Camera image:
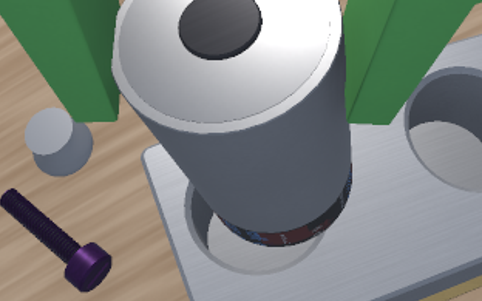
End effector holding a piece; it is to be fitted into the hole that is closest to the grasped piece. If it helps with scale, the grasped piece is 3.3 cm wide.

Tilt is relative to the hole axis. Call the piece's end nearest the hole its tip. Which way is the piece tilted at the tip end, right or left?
Right
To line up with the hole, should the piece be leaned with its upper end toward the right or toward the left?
Its upper end should be leaned toward the right.
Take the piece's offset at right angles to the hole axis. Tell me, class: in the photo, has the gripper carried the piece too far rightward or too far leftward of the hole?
It has carried it too far rightward.
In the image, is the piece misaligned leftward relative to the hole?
No
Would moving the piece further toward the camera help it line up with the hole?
Yes
